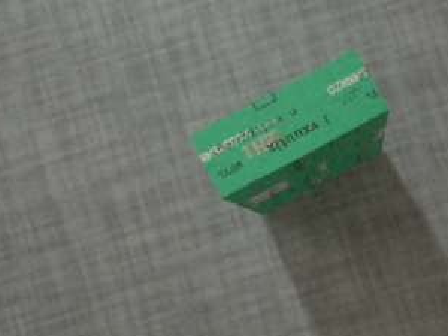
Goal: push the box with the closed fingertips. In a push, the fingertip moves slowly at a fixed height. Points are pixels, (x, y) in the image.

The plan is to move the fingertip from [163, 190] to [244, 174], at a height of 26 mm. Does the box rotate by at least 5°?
No.
